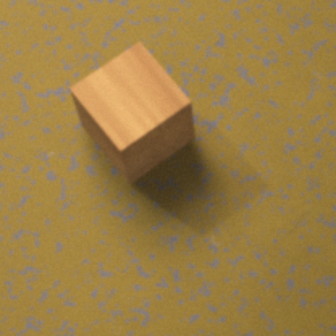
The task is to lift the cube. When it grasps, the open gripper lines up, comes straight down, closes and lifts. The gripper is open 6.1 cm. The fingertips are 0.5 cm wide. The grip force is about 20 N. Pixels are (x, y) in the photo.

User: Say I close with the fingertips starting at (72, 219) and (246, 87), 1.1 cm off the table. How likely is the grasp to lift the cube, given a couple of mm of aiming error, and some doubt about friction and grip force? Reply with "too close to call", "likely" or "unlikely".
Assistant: too close to call
